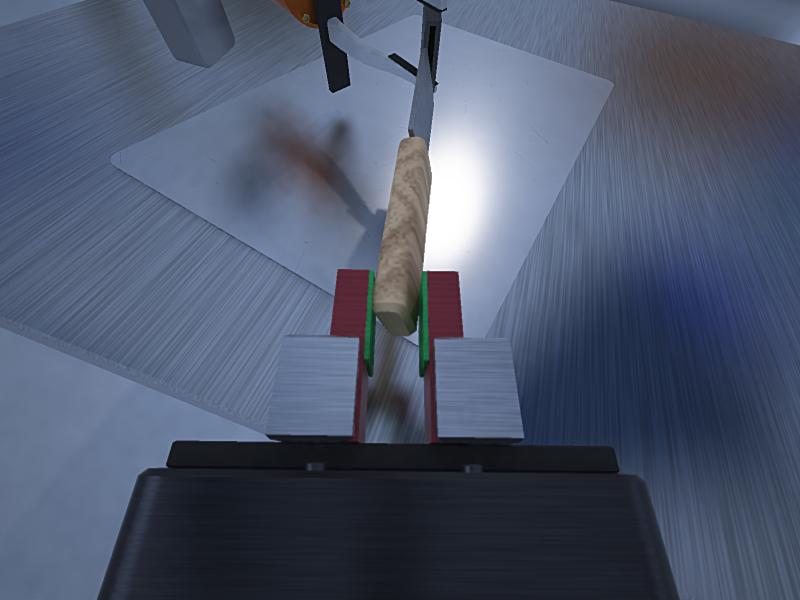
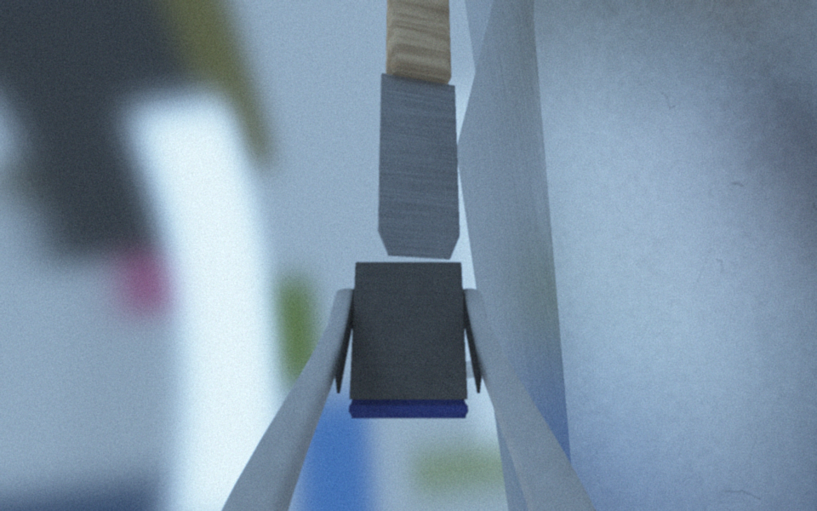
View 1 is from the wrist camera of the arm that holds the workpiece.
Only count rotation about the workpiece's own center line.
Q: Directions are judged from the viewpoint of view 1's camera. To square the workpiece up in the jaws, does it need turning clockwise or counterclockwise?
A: clockwise
